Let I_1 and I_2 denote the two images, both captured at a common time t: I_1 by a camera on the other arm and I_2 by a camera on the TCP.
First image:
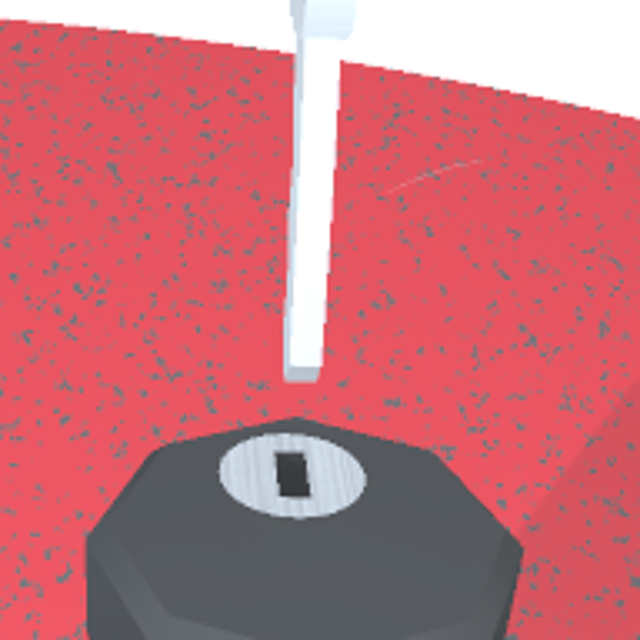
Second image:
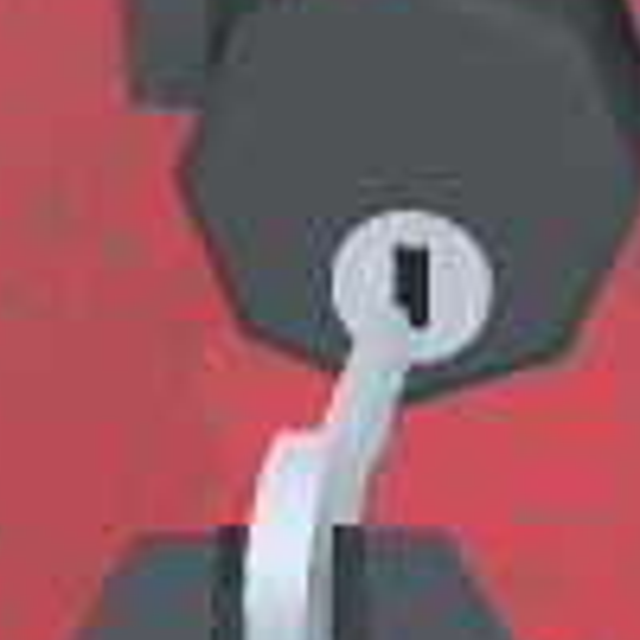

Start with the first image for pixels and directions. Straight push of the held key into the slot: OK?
Yes. It's lined up and straight, so guide it straight in.
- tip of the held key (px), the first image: [299, 375]
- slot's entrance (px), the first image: [292, 474]
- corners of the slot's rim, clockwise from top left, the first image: [273, 451], [304, 451], [311, 498], [279, 497]
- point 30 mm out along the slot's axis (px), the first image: [313, 163]
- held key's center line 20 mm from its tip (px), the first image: [311, 158]
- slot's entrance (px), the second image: [410, 287]
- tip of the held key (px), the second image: [392, 335]
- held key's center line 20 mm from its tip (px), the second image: [351, 445]
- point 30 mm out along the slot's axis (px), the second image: [350, 443]
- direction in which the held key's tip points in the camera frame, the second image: [0.17, -0.41, 0.90]
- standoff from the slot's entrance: 10.4 mm
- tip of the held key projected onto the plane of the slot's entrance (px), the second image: [411, 286]
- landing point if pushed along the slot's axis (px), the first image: [292, 474]

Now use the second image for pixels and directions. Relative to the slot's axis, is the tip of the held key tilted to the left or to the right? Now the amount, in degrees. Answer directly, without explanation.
0°

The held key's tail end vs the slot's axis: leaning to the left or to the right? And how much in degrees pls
0°
